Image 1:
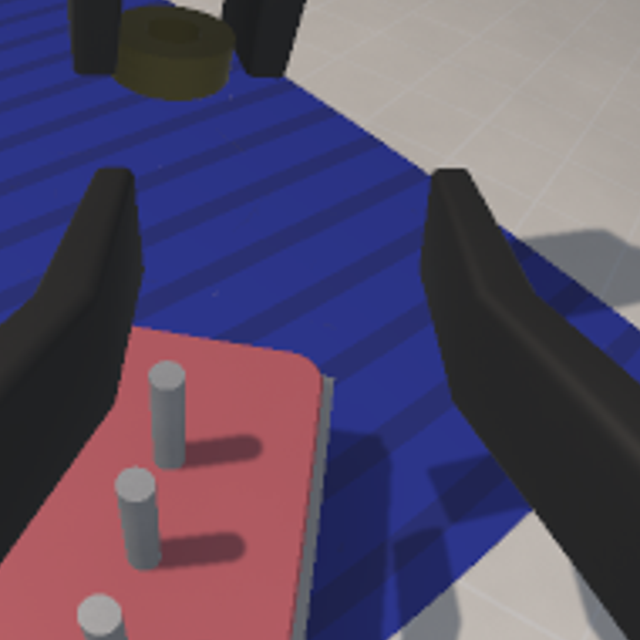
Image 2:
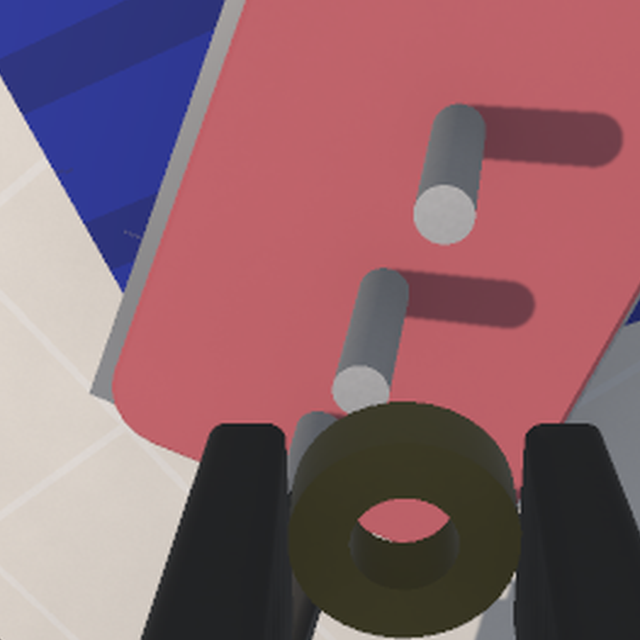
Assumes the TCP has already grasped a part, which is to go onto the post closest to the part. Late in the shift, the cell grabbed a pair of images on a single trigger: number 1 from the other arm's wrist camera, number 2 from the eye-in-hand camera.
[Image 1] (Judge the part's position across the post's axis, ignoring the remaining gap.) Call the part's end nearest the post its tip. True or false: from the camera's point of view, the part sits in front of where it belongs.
False
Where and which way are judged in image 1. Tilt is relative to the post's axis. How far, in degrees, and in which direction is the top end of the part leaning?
6° to the right
